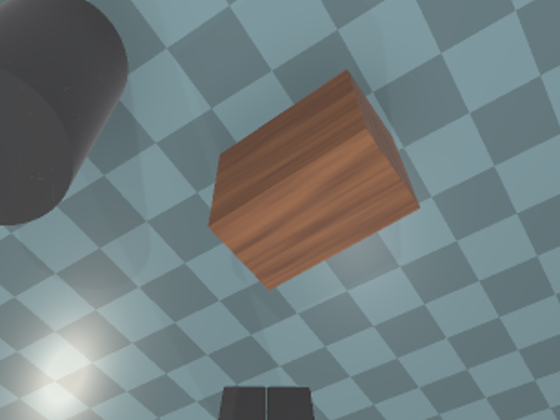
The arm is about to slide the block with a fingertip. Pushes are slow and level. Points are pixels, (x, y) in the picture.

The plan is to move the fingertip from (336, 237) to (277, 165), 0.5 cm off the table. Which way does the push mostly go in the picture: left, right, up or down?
up

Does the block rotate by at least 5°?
Yes.
